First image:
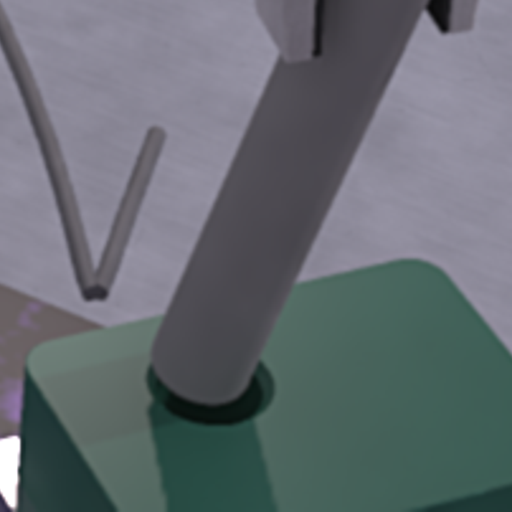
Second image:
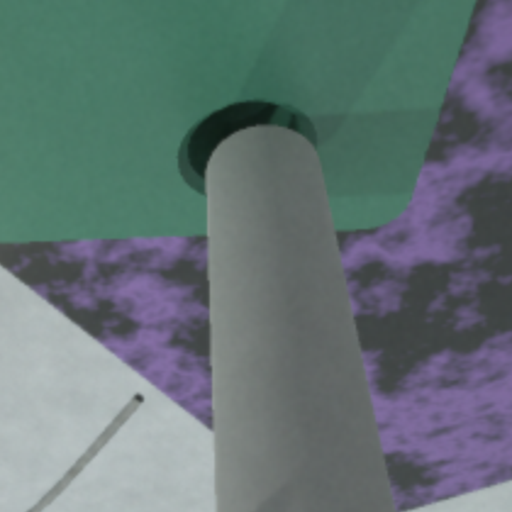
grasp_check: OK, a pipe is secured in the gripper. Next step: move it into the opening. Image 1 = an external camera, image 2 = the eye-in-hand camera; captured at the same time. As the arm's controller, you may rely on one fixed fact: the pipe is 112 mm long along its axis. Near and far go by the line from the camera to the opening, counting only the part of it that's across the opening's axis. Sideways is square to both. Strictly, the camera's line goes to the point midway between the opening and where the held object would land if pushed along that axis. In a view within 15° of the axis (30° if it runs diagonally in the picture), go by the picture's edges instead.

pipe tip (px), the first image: (199, 363)
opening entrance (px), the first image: (210, 382)
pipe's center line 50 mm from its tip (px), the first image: (280, 185)
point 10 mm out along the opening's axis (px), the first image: (215, 342)
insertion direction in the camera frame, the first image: [-0.07, 0.83, 0.55]
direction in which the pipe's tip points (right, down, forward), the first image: [-0.26, 0.72, 0.65]
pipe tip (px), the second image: (262, 173)
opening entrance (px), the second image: (246, 153)
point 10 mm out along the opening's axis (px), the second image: (254, 190)
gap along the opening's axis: 4.6 mm
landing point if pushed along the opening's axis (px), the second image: (258, 156)
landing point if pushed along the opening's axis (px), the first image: (197, 381)

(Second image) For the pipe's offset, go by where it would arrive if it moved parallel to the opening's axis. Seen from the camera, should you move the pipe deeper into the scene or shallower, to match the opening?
Shallower

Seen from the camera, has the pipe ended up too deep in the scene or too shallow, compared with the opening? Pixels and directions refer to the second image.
Too deep

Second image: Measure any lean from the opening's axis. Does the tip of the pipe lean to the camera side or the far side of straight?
It leans to the far side, by 14°.

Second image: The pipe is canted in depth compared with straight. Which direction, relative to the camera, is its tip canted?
Away from the camera

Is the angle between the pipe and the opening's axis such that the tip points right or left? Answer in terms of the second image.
right

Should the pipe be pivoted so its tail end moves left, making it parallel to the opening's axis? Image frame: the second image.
no

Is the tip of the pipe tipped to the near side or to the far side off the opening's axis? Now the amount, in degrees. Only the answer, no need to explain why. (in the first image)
far side, 7 degrees

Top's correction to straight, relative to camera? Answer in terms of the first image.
7° away from the camera.

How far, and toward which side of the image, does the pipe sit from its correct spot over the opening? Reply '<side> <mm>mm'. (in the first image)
left 2.5mm

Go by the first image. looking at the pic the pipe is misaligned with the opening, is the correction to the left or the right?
to the right
